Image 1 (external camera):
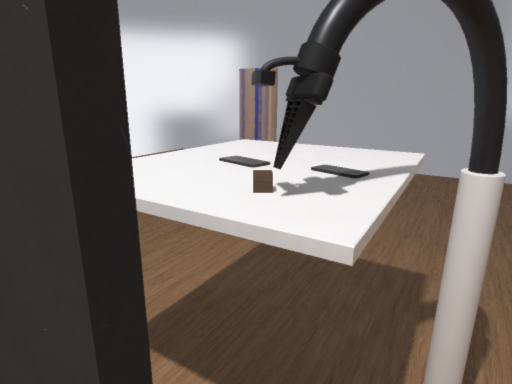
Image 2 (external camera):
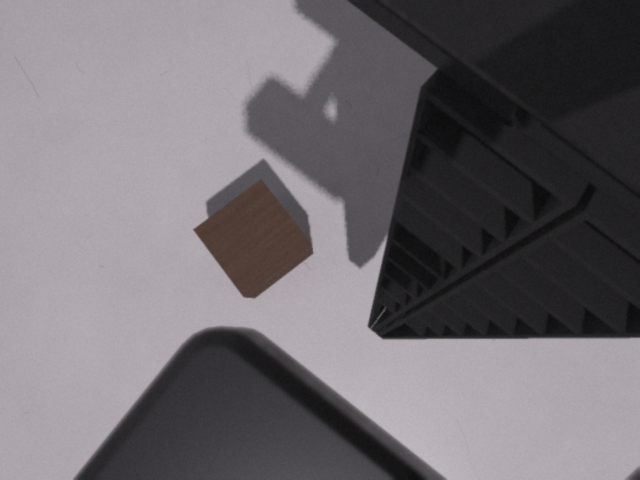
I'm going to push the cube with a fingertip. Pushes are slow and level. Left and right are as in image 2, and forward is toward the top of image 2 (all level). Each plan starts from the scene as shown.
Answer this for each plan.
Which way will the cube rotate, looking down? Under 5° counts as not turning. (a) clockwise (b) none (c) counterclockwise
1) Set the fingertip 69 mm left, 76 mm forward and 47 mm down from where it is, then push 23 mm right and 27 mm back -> a
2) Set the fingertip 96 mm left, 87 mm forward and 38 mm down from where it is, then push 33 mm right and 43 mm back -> b
